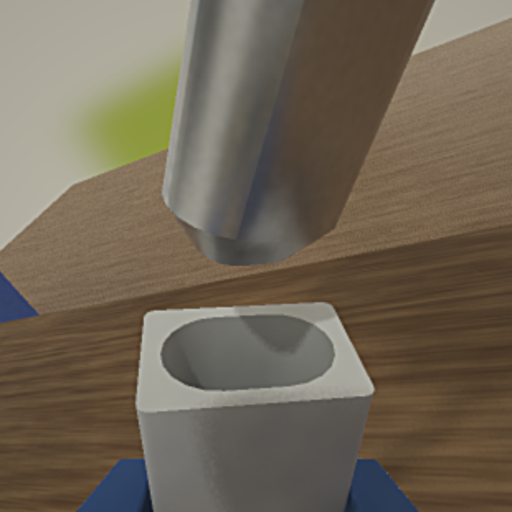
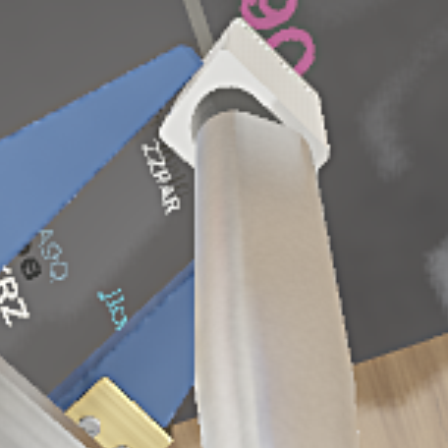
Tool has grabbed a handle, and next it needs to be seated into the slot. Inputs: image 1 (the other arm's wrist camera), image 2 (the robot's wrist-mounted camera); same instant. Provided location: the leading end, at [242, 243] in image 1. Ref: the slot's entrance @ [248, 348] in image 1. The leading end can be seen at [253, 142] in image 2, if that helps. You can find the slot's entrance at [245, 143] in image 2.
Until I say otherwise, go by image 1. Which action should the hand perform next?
Swing the handle's tail end 13.6 deg left and 6.5 deg farther from the camera, pivoting on its leading end. Twist it 22.3 deg clockwise, as seen from its tail end. Shift the handle 0.8 mm right and 2.6 mm closer to the camera. Then guide it straight in.
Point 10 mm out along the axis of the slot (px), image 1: [251, 254]
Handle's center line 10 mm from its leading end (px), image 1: [275, 131]
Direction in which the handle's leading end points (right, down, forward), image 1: [-0.26, 0.72, 0.65]
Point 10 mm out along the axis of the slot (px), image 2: [242, 160]
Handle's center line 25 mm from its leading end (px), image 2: [263, 249]
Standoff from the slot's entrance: 9.7 mm
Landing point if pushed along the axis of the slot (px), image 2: [255, 126]
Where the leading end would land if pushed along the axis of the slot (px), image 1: [241, 332]

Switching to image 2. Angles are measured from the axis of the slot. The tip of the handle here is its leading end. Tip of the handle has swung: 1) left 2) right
1

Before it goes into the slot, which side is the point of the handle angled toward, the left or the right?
It's angled toward the left.
